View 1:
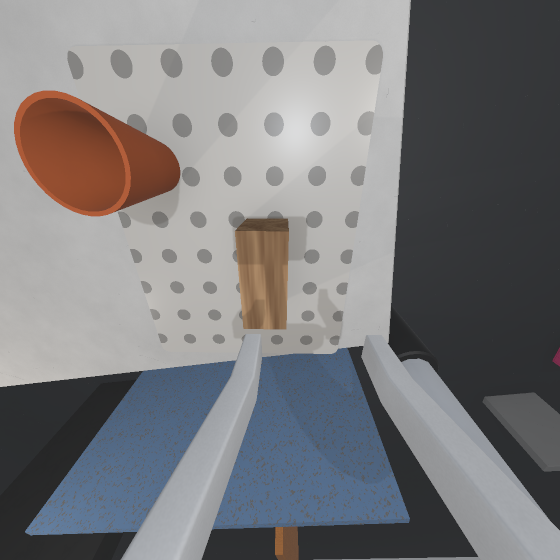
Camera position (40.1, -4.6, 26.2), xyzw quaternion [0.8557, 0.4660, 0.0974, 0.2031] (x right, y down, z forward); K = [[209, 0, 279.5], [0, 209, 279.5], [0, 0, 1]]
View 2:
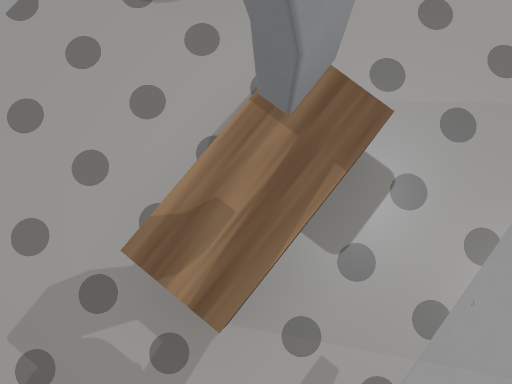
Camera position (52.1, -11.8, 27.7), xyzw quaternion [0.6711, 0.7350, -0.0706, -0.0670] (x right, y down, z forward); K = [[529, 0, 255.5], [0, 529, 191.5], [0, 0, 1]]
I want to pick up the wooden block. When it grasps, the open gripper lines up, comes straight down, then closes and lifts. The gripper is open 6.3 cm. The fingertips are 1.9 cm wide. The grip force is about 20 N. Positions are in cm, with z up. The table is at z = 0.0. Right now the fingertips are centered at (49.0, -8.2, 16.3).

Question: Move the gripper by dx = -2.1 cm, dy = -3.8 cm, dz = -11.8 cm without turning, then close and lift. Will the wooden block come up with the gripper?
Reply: Yes
